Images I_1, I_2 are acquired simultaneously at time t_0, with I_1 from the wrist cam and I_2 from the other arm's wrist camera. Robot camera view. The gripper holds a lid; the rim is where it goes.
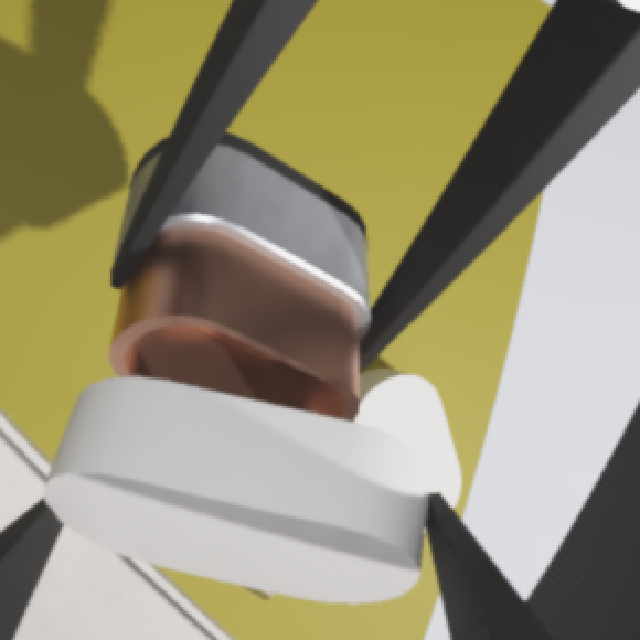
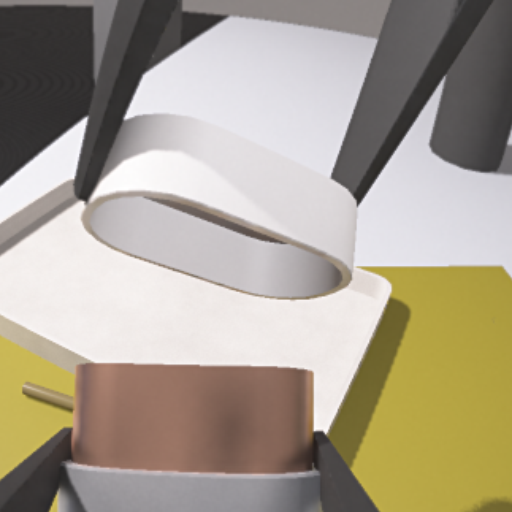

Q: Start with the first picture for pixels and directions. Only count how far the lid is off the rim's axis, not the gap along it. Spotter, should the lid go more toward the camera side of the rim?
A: No

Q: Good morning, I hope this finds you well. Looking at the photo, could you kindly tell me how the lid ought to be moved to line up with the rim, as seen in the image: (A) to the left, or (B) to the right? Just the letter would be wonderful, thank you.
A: A

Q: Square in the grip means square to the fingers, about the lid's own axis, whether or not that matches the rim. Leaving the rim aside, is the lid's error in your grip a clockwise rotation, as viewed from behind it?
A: Yes

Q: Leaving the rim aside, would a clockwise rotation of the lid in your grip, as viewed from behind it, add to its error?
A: Yes

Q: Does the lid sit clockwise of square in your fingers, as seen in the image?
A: Yes

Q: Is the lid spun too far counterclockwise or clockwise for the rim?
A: Counterclockwise

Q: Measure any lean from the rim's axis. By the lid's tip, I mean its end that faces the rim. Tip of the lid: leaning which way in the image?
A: Right
